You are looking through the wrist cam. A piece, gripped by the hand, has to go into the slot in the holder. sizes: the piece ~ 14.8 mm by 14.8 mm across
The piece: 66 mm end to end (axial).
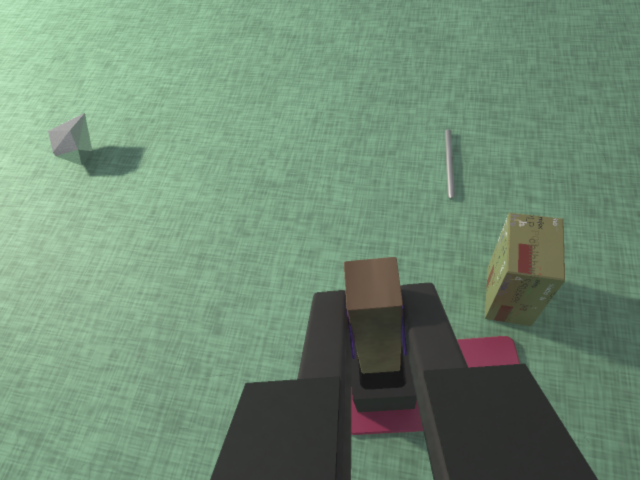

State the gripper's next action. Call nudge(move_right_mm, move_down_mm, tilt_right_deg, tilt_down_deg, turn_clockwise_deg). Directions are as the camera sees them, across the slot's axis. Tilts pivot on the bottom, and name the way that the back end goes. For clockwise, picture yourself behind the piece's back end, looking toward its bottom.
nudge(0.5, -1.6, 0, 0, 0)
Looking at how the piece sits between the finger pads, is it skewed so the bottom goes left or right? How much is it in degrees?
0 degrees
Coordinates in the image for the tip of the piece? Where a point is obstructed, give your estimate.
[379, 353]
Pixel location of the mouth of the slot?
[381, 365]
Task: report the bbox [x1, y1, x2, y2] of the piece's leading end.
[358, 333, 400, 373]
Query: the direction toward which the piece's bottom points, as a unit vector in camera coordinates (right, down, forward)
[0.13, 0.50, 0.85]
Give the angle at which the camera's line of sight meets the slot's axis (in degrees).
15 degrees
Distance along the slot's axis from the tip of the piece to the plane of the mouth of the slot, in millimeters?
Hard to tell when looking along the axis: probably 19 to 41 mm. A side view would settle it.
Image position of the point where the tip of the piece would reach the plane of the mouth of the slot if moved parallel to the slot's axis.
[380, 368]
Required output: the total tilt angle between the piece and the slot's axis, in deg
0 degrees
